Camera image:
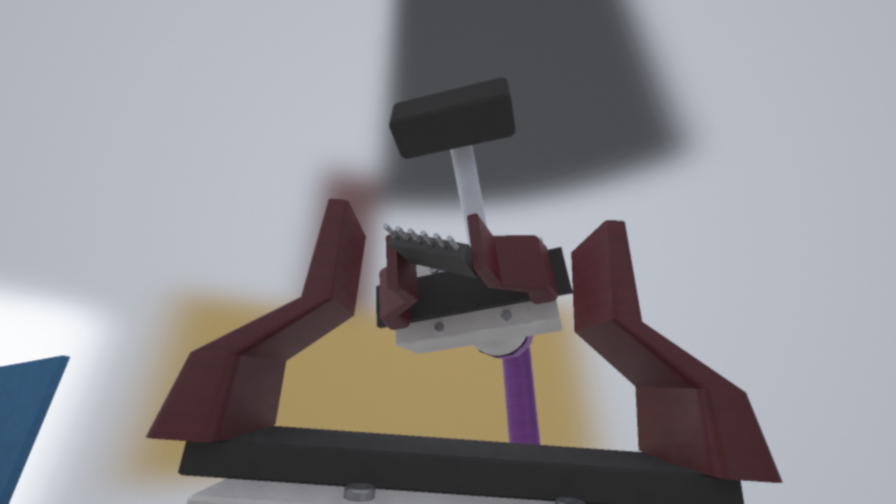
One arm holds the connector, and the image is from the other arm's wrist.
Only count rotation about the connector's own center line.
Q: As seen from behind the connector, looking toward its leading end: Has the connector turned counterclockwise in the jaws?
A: yes
